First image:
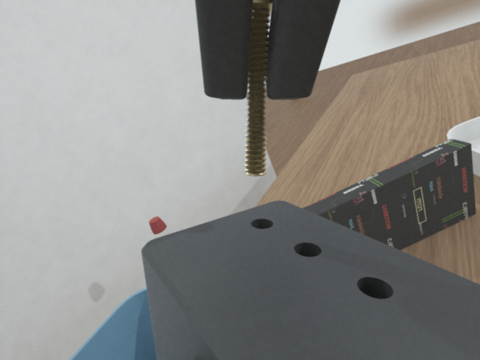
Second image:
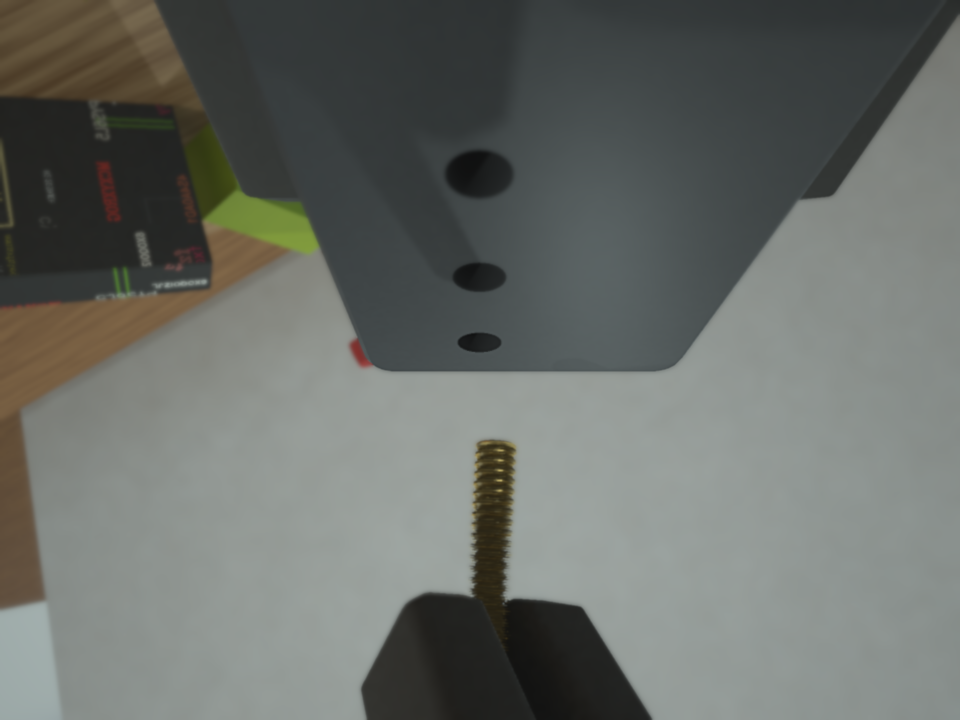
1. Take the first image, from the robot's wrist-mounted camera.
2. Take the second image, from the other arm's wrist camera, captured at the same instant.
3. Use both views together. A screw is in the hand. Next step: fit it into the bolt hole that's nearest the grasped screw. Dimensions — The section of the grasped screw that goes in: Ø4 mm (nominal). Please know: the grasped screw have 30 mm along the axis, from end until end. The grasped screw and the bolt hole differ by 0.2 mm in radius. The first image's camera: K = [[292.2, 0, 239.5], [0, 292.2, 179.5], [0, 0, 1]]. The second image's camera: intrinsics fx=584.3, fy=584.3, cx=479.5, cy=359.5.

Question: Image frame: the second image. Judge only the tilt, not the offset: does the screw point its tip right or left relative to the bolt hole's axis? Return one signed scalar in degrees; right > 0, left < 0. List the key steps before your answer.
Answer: Tip at (496, 444)
10 mm back along its center line: (490, 560)
If it were straight, that would be at (497, 559)
The difference has a component of 7.3 px left
At about 11.89 px/mm, that's 7.3 / 11.89 = 0.6 mm
Its rear end leans asin(0.6 / 10) = 3° that way, so its tip points right
Answer: 3
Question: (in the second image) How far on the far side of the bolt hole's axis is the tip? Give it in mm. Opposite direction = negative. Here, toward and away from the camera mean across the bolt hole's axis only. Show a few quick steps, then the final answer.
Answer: The second image: tip at (496, 444), bolt hole at (479, 342)
The first image: tip at (255, 173), bolt hole at (261, 223)
Let g be the gap along the axis, d the offset away from the second image's camera, and s the offset to the right in the second image
s ≈ 1.5 mm
In the second image it looks 9.2 mm out along the axis: 0.89 g + 0.45 d - 0.01 s = 9.2
In the first image it looks -1.2 mm across the axis (right is positive): -0.65 d - 0.76 s = -1.2
Solving: g = 10.3 mm, d = 0.1 mm
Answer: 0.1
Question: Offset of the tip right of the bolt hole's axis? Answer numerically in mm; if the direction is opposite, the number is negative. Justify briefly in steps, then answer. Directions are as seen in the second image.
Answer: Tip at (496, 444), bolt hole at (479, 342)
Gap along the axis ≈ 10.3 mm
Pushed straight in, it lands at (494, 342)
Its miss has a component of 15.4 px right
Scale that way ≈ 10.15 px/mm
Offset = 15.4 / 10.15 = 1.5 mm
Answer: 1.5
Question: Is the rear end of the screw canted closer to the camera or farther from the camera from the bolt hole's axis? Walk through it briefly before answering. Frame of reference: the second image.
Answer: Tip at (496, 444)
10 mm back along its center line: (490, 560)
If it were straight, that would be at (497, 559)
The difference has a component of 0.6 px farther from the camera
At about 1.36 px/mm, that's 0.6 / 1.36 = 0.4 mm
Its rear end leans asin(0.4 / 10) = 2° that way, so its tip points closer to the camera
Answer: farther
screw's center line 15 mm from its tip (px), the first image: (256, 86)
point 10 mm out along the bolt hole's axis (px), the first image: (262, 174)
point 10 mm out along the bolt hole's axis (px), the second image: (479, 440)
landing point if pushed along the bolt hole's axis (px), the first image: (255, 225)
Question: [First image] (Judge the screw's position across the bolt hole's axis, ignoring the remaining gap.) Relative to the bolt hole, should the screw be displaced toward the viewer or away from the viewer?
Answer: Away from the viewer
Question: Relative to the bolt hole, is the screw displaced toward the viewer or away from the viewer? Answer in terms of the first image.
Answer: Toward the viewer
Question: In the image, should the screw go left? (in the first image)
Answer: No
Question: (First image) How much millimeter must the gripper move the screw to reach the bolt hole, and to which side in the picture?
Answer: 1.2 mm to the right
